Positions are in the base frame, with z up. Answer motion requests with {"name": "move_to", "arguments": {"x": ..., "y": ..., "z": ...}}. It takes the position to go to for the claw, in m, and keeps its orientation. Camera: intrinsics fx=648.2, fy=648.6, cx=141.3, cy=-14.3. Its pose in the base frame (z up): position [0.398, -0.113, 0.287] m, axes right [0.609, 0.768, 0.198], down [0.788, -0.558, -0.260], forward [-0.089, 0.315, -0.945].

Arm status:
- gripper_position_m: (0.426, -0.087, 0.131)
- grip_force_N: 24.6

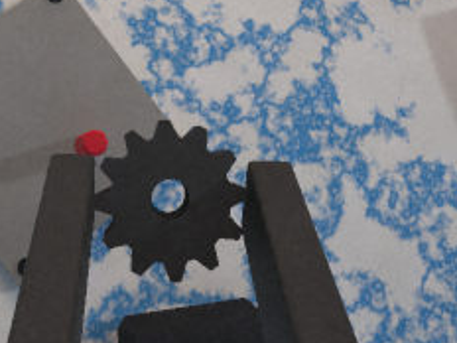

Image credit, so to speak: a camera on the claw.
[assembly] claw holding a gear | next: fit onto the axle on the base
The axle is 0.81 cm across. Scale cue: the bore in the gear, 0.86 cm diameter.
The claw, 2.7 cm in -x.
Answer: {"name": "move_to", "arguments": {"x": 0.399, "y": -0.087, "z": 0.131}}

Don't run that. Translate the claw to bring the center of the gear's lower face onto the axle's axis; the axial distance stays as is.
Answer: {"name": "move_to", "arguments": {"x": 0.408, "y": -0.088, "z": 0.131}}
